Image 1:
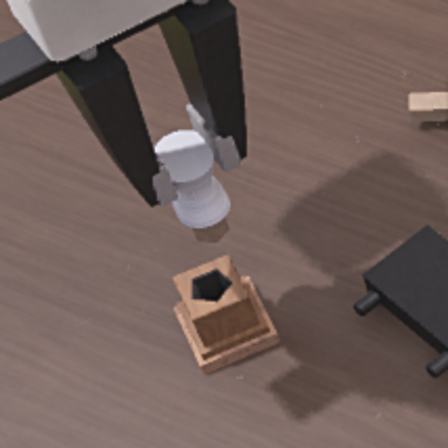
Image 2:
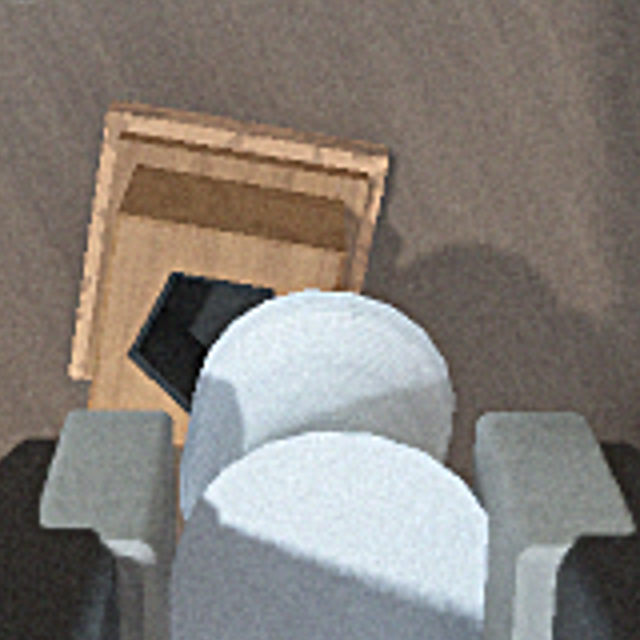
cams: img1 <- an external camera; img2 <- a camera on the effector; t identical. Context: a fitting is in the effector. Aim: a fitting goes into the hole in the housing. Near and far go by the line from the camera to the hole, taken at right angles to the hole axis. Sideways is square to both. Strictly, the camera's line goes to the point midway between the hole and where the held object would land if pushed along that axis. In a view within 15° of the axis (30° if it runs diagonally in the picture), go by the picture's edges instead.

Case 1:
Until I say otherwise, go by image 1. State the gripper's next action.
Move the fitting 0.68 cm left and 0.67 cm closer to the camera. Then slide it straight in.
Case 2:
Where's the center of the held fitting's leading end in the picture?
(212, 232)
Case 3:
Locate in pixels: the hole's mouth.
(210, 286)
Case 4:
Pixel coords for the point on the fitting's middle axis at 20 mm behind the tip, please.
(196, 191)
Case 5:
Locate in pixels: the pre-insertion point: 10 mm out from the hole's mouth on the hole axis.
(202, 267)
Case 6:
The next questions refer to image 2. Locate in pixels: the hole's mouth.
(211, 345)
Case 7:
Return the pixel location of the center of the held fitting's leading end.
(309, 366)
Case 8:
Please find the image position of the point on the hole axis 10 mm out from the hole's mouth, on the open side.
(203, 392)
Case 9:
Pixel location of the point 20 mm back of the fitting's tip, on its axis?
(316, 484)
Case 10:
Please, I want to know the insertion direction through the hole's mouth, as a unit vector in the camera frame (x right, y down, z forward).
[0.09, -0.35, 0.93]
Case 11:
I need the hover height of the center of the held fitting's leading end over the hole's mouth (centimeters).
1.68
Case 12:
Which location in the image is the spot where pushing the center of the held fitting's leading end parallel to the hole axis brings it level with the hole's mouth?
(309, 288)
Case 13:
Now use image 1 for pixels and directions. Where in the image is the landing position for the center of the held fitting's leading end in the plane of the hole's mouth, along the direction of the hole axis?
(224, 263)
